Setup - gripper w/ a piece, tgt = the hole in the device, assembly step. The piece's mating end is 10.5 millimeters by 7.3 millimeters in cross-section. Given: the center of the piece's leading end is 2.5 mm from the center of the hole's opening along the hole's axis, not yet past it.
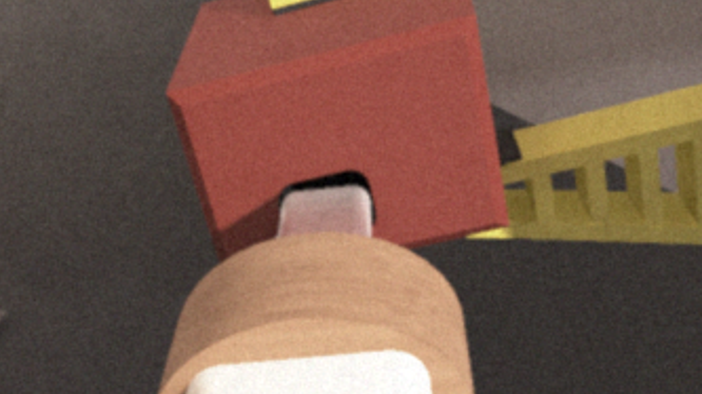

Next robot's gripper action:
Roll the piece 7 degrees counterclockwise, as seen from its tail end. Then guide it straight in.
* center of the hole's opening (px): (327, 208)
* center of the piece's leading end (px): (327, 217)
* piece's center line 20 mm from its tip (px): (322, 286)
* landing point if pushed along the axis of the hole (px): (327, 209)
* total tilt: 1 degree
